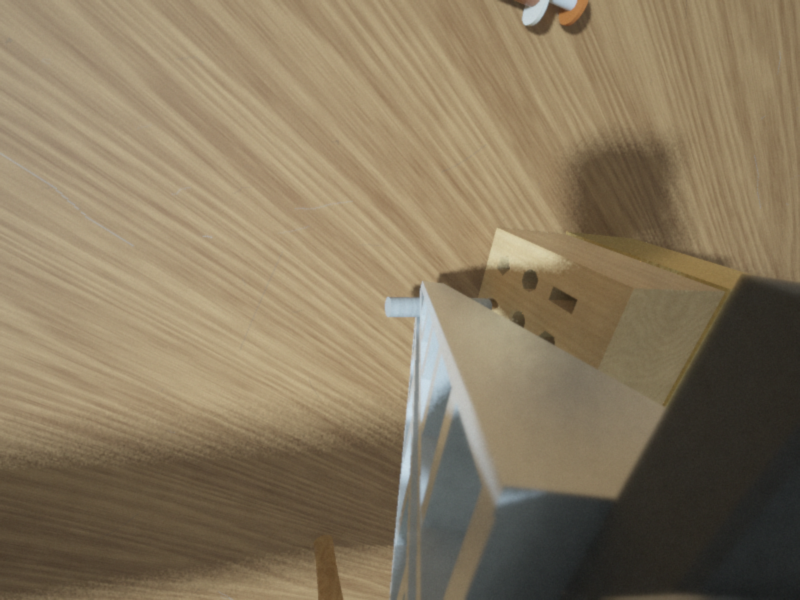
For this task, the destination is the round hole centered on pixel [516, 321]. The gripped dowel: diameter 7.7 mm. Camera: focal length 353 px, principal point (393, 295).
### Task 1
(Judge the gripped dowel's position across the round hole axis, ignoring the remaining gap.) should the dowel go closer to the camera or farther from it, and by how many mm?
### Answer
closer to the camera, 8.4 mm
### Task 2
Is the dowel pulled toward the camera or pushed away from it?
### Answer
pushed
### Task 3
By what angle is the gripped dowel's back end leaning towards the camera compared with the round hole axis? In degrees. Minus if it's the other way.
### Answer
0
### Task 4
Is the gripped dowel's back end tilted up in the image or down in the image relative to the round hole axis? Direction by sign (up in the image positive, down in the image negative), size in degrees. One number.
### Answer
0
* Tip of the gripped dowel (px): (486, 307)
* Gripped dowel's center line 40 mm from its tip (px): (398, 307)
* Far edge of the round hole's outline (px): (510, 320)
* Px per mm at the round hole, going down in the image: 2.4
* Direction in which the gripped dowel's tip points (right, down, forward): [0.94, 0.01, 0.33]
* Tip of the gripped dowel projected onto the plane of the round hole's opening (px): (503, 307)
